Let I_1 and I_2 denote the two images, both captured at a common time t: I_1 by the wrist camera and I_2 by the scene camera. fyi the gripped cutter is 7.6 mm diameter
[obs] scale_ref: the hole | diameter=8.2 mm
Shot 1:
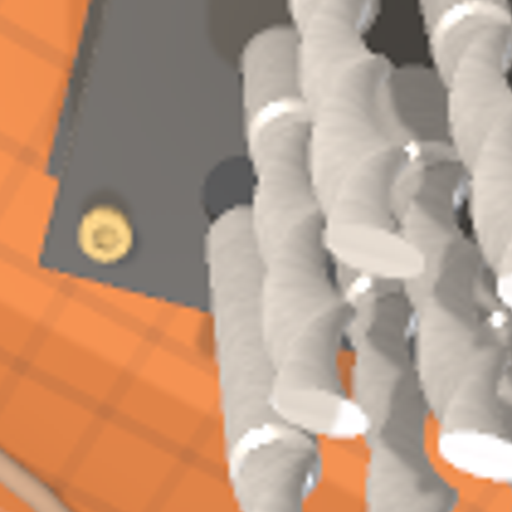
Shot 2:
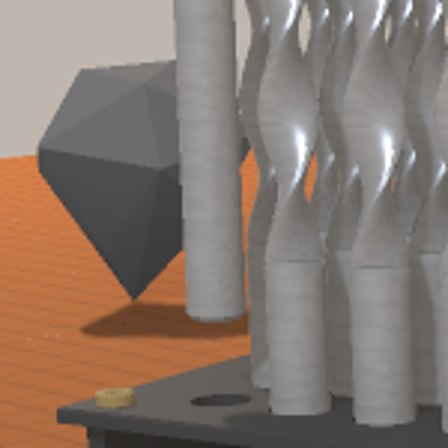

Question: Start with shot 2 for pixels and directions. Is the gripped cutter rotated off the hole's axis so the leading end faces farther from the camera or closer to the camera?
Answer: Farther
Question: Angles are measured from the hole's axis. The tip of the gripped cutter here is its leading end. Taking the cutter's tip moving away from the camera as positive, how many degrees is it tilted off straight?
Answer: 3°
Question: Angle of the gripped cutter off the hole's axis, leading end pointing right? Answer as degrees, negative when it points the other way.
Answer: -1
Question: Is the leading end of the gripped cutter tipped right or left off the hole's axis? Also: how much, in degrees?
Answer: 1 degree left
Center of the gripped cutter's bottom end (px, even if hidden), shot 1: (247, 240)
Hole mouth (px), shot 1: (243, 195)
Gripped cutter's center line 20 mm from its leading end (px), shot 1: (259, 340)
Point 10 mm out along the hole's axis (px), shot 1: (246, 237)
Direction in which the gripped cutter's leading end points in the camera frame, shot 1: [-0.08, -0.64, 0.76]
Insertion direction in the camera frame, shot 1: [-0.06, -0.61, 0.79]
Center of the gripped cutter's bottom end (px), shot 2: (217, 317)
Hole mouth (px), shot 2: (221, 400)
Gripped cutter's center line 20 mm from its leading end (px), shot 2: (210, 163)
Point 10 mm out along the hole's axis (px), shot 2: (217, 324)
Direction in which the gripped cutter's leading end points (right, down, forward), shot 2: [0.03, 0.97, 0.25]
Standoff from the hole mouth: 11.0 mm
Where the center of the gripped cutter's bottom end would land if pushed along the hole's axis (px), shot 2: (221, 400)
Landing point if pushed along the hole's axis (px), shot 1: (243, 195)
